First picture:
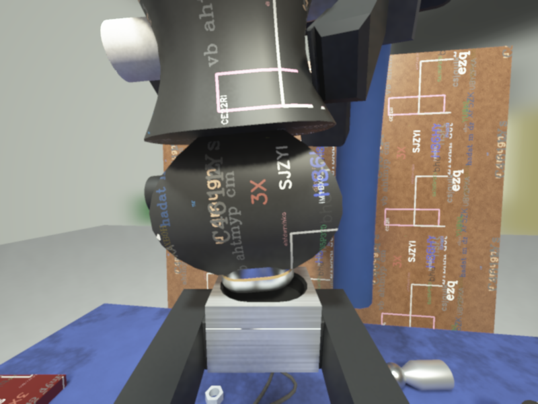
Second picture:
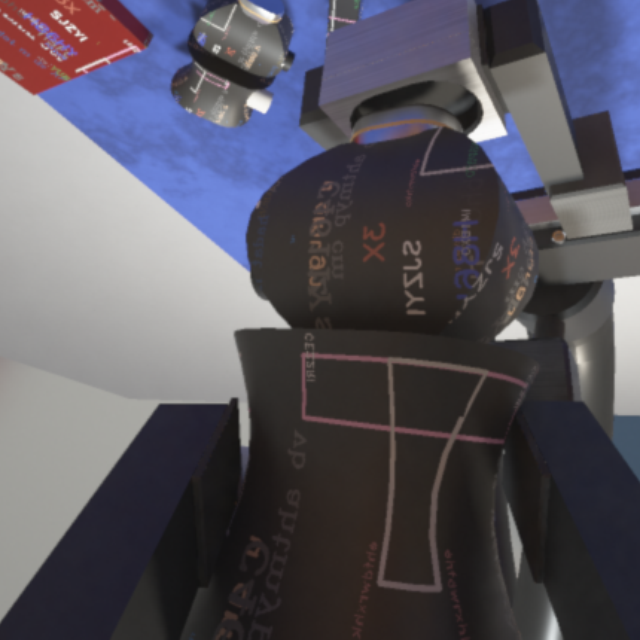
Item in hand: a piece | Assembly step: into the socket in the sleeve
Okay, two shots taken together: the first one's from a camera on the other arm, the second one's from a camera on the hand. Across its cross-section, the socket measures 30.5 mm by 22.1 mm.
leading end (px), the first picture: (258, 278)
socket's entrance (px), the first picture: (263, 283)
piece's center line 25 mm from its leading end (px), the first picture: (251, 213)
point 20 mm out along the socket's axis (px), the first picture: (264, 231)
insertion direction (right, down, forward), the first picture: [-0.01, 0.99, 0.16]
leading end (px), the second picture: (407, 128)
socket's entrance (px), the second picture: (415, 120)
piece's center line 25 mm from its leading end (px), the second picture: (396, 225)
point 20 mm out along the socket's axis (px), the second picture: (414, 193)
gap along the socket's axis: 1.9 mm
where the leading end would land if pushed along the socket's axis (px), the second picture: (407, 122)
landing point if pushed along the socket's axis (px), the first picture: (258, 282)
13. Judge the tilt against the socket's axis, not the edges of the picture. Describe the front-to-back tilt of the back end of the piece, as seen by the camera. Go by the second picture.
Leaning away from the camera
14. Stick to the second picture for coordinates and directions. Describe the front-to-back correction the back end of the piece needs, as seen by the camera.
Leaning toward the camera
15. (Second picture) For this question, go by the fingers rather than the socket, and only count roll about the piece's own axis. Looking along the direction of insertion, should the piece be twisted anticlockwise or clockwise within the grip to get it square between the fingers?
clockwise
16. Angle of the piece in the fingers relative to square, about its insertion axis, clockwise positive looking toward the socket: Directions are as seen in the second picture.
-27.8°
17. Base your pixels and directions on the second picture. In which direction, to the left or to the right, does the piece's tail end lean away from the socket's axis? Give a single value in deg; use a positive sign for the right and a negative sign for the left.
-4.2
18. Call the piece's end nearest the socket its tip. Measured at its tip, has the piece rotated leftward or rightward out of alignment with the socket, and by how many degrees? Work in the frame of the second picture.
Rightward, 4.2°
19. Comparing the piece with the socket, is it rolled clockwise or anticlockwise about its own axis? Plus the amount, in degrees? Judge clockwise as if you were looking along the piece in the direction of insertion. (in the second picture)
0.5 degrees clockwise
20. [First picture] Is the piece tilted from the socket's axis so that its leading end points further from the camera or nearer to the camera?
further
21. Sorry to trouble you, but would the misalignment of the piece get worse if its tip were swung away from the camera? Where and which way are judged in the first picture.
Yes
